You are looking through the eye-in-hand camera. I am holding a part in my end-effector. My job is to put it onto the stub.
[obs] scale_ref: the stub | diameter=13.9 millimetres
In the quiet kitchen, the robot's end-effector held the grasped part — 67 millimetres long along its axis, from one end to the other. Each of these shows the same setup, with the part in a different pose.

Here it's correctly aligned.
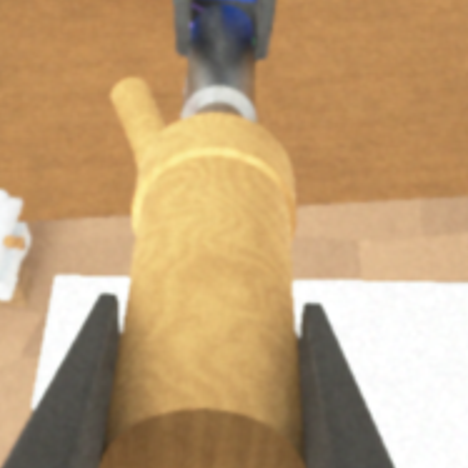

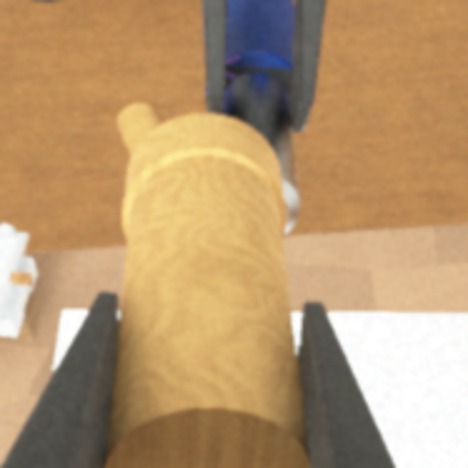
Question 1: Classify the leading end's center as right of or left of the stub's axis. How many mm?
Left, 9.5 mm
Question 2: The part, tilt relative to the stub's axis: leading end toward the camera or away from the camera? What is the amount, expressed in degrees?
0 degrees
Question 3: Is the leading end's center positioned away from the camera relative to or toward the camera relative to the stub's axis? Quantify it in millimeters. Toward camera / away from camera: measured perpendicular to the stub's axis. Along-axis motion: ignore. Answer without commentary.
Toward, 6.7 mm
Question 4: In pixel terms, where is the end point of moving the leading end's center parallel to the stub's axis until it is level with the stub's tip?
x=204, y=181

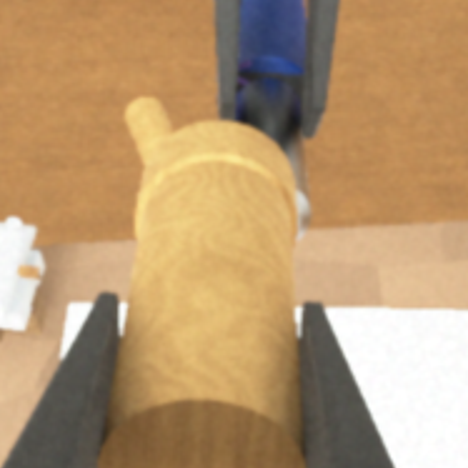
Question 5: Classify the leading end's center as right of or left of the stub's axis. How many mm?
Left, 9.0 mm
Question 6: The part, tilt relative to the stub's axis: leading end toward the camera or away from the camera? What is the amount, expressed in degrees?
Away, 3 degrees
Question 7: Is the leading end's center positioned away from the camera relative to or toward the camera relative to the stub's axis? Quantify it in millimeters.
Toward, 7.0 mm
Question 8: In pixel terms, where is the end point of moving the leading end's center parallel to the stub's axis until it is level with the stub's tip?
x=218, y=188

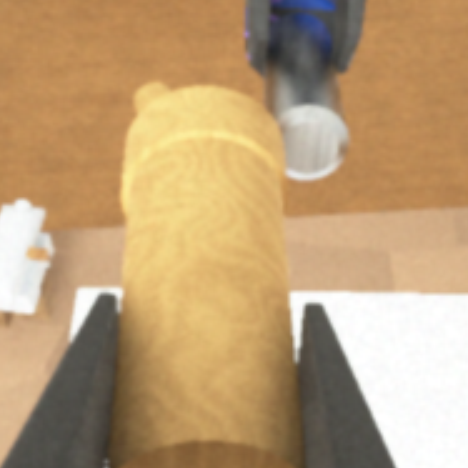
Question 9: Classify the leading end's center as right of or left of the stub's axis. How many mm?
Left, 17.0 mm
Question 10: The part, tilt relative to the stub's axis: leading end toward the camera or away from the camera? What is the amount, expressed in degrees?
Toward, 8 degrees
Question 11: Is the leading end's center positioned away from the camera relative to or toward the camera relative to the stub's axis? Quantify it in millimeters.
Toward, 1.9 mm
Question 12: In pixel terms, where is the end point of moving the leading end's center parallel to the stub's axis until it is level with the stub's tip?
x=205, y=141

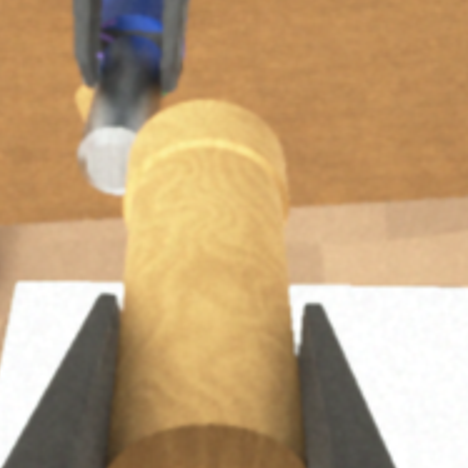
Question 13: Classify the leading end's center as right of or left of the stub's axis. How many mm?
Right, 15.8 mm
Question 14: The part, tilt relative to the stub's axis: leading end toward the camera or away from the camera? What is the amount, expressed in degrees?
Toward, 3 degrees
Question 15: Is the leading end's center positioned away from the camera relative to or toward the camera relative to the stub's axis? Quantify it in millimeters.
Toward, 10.5 mm
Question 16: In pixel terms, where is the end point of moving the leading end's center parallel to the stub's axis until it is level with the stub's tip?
x=208, y=127

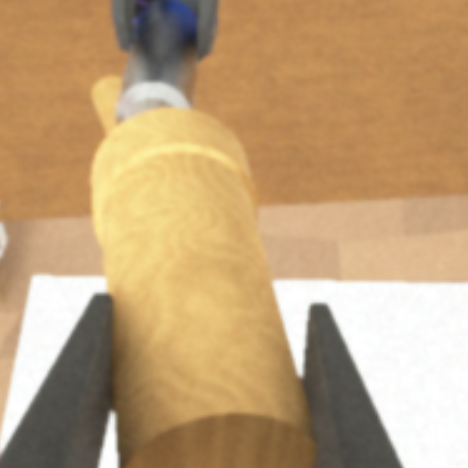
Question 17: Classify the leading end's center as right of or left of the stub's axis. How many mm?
Right, 4.2 mm
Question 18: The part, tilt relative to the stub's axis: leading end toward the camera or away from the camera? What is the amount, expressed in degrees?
0 degrees
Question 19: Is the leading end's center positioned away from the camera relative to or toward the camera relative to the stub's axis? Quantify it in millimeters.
Away, 0.3 mm
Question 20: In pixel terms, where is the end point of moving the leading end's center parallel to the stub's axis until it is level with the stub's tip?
x=176, y=128

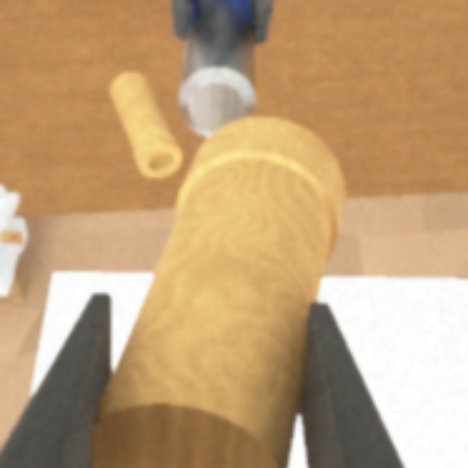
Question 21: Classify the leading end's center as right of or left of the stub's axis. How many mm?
Right, 8.6 mm
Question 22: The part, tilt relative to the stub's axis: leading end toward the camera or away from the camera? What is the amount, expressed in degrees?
Away, 1 degree
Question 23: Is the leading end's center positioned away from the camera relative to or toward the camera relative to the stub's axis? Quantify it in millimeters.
Away, 5.6 mm
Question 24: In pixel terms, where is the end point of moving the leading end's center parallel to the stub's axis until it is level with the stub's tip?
x=265, y=137

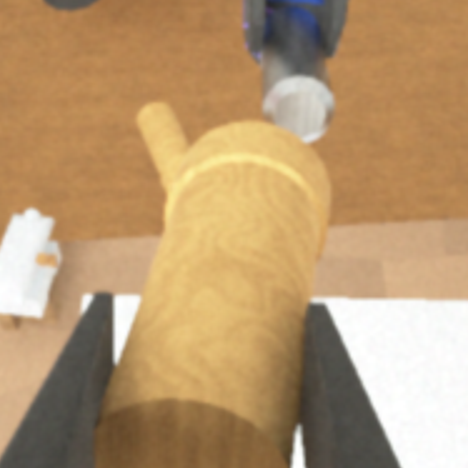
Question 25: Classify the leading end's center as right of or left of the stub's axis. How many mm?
Left, 9.1 mm
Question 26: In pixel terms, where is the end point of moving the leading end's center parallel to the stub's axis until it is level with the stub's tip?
x=251, y=117
